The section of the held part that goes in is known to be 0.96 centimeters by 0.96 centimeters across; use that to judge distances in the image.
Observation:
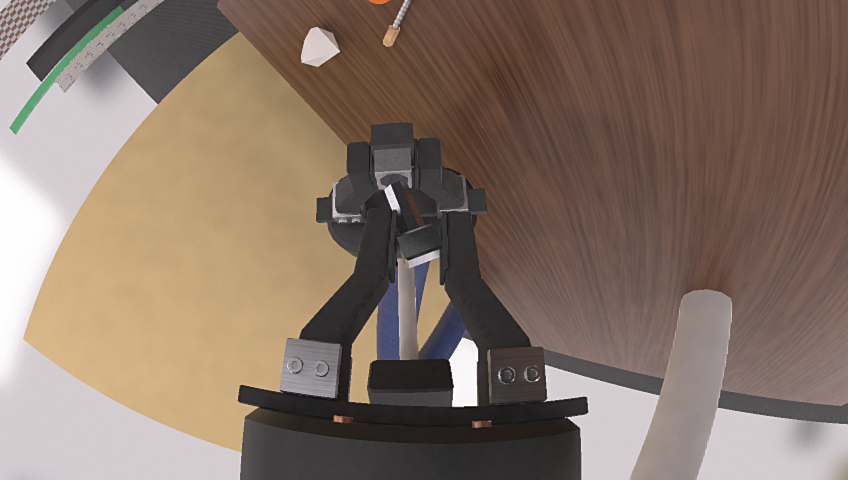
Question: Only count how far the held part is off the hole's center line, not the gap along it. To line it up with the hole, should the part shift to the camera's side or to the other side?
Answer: the camera's side
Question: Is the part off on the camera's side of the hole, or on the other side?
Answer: the other side
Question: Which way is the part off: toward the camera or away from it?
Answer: Away from the camera, 1.7 mm.
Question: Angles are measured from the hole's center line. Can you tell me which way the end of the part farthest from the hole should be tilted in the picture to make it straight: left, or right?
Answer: Left
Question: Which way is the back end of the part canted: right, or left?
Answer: It's canted right.
